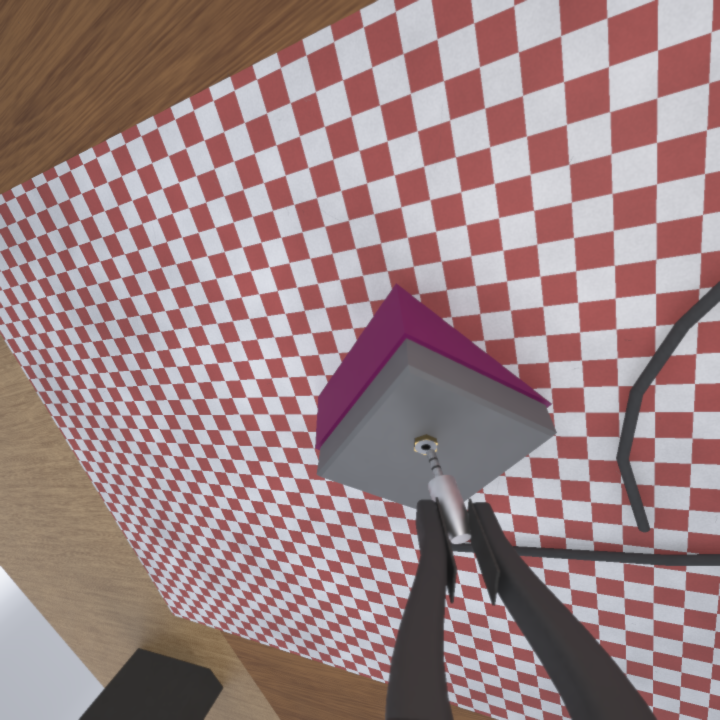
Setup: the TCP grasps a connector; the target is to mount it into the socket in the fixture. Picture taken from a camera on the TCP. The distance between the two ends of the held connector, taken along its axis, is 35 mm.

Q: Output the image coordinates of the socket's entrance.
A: [425, 447]

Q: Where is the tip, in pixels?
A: [430, 450]

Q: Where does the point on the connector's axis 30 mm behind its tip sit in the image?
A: [456, 525]

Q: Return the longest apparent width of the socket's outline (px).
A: 10 px

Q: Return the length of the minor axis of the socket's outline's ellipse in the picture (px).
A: 6 px

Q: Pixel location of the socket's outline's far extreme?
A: [426, 450]

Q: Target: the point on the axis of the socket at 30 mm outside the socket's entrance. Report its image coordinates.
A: [432, 520]

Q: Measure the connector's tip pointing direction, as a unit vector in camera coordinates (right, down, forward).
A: [-0.17, -0.66, 0.73]

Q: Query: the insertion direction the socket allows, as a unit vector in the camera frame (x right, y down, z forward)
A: [0.03, -0.65, 0.76]

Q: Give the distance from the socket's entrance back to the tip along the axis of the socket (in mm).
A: 1.7 mm

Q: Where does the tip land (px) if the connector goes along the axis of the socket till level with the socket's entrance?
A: [429, 447]

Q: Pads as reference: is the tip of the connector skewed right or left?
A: Left

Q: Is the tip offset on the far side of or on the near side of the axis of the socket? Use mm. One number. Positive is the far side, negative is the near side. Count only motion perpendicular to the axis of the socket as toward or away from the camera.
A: 0.3

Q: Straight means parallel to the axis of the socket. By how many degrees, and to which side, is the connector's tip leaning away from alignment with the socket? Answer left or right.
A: 11 degrees, left

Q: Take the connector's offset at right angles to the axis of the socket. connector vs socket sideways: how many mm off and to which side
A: 1.5 mm, right

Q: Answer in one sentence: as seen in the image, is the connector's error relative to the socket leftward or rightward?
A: Its error is rightward.
